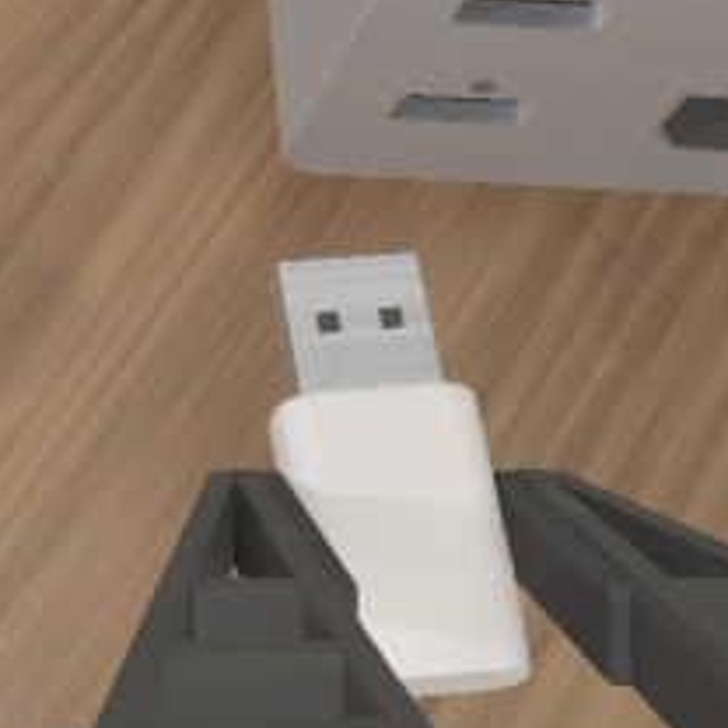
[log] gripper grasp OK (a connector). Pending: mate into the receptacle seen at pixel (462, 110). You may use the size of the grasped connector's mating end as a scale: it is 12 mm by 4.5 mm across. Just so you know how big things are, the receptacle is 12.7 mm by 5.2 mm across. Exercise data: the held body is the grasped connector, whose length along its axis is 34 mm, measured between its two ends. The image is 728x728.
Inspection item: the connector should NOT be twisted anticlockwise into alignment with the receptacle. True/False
True
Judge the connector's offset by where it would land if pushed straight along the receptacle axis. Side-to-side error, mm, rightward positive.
-12 mm
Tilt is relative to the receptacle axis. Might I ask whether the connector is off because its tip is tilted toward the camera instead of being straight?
Yes
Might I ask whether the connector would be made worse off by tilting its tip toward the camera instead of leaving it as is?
Yes
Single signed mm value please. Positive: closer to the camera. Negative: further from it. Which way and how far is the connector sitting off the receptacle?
7
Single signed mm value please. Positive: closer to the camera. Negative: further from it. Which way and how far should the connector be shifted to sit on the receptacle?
-7
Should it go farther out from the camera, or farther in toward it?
Farther out from the camera, 7 mm.
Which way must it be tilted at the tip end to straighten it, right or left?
right
